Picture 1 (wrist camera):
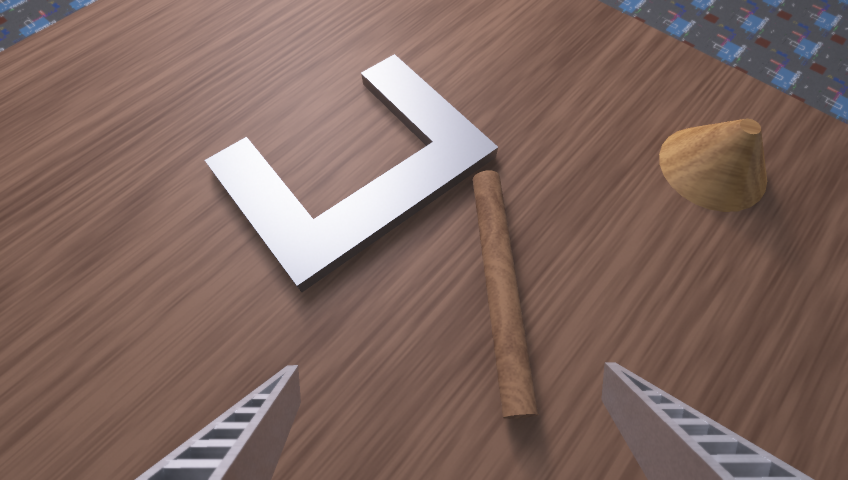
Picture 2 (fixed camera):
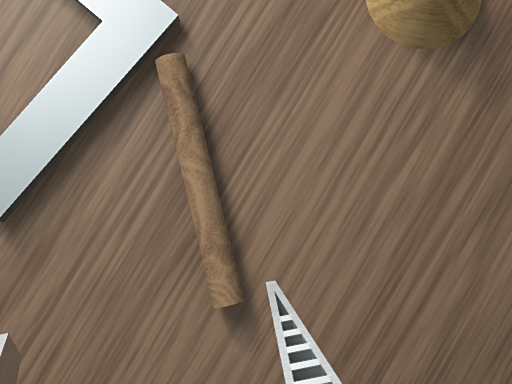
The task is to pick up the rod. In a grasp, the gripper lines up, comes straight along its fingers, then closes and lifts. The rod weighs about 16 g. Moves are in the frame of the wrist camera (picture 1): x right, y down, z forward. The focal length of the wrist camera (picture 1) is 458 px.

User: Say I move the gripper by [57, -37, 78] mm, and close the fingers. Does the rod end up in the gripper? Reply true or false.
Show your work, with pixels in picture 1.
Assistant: Open fingertips: [447, 266] and [653, 265]
Their height above the table: 10 mm
Way in: clear.
The fingers overlap it by 14 mm from their tips.
Width at the pads: 16 mm
Once gripped, the pads press on it about 5° from head-on.
Weight: about 16 g
Center of mass: [501, 282]
The pads can hold that.
Answer: true

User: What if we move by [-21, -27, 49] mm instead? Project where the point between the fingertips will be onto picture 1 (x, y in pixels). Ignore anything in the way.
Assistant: [399, 291]

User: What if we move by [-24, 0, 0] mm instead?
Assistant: [383, 382]
